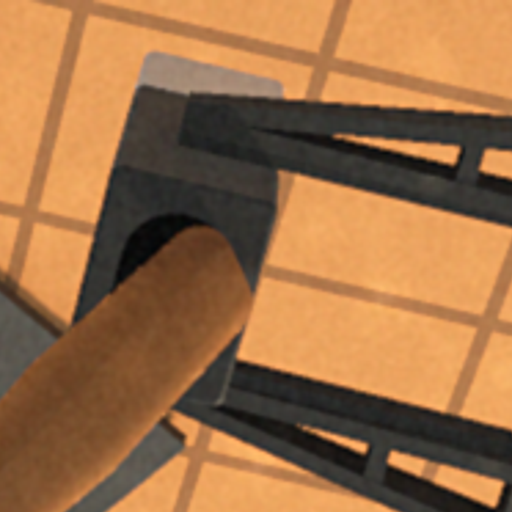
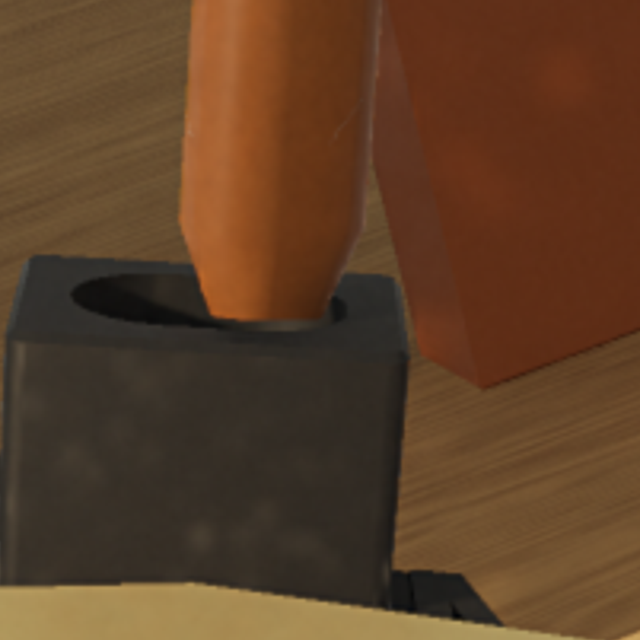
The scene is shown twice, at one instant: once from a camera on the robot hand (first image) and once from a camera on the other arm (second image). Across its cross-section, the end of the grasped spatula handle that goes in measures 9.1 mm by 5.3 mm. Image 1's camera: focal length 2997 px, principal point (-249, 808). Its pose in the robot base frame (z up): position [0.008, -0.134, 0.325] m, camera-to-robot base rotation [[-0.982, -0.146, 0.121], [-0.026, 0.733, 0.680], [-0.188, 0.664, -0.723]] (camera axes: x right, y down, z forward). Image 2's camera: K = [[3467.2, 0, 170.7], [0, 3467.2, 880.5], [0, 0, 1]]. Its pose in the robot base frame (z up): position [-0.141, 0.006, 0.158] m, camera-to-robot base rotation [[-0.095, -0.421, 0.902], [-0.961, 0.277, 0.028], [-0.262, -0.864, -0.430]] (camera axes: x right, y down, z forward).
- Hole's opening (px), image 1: (167, 288)
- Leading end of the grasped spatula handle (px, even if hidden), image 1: (219, 271)
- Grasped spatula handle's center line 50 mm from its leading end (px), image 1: (75, 414)
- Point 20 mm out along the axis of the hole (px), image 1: (155, 352)
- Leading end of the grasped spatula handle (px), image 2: (266, 315)
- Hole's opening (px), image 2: (210, 301)
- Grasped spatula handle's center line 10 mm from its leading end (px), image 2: (282, 83)
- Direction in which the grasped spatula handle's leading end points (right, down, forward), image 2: [-0.06, 0.96, 0.26]
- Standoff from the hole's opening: 0.5 mm
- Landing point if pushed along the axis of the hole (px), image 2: (265, 327)
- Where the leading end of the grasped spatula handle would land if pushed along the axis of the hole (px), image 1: (220, 270)
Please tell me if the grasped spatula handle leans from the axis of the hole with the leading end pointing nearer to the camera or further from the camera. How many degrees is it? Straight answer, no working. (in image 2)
Nearer, 10 degrees
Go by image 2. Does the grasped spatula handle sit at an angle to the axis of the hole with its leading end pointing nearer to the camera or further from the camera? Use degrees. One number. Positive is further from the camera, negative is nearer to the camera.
-10
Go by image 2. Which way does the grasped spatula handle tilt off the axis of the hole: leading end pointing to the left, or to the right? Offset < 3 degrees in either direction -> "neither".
neither
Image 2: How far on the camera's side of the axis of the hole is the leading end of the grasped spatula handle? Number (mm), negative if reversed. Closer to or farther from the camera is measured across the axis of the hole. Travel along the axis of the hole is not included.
+3.7
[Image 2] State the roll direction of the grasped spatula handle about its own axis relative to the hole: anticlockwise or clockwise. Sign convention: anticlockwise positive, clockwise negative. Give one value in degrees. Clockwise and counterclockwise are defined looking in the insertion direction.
+41
